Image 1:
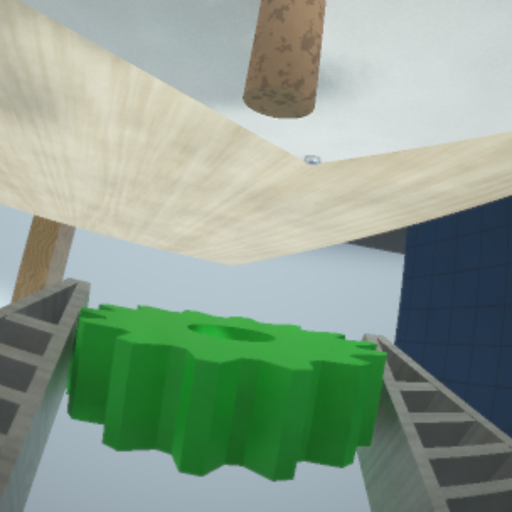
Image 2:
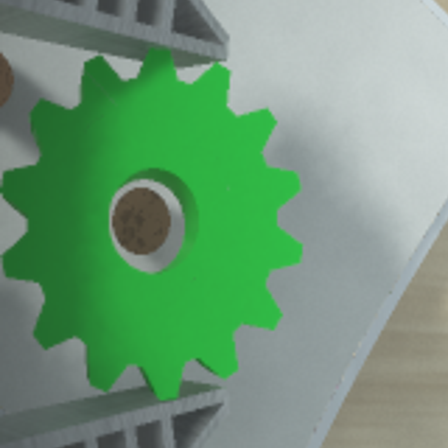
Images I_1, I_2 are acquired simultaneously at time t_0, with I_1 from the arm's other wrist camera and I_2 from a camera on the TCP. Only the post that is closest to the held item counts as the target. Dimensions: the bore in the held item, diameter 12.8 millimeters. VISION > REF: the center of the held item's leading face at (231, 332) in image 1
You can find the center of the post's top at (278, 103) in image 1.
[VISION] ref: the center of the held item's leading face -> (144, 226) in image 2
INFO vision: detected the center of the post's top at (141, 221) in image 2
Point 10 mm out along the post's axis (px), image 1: (269, 161)
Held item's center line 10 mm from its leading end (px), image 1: (221, 397)
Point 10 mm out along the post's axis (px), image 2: (140, 221)
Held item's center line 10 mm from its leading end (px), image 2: (151, 222)
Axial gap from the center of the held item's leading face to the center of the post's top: 36.4 mm
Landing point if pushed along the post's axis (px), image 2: (145, 226)
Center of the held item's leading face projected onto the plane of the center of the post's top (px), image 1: (272, 104)

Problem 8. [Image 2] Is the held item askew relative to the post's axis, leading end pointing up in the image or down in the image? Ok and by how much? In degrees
Down, 3.5°

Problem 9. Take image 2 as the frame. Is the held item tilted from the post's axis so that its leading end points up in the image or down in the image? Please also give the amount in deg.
Down, 3.5°

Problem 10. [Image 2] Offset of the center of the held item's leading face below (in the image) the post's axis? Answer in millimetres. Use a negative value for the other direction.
0.9

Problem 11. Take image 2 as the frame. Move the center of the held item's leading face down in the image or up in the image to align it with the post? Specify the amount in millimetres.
Up, 0.9 mm
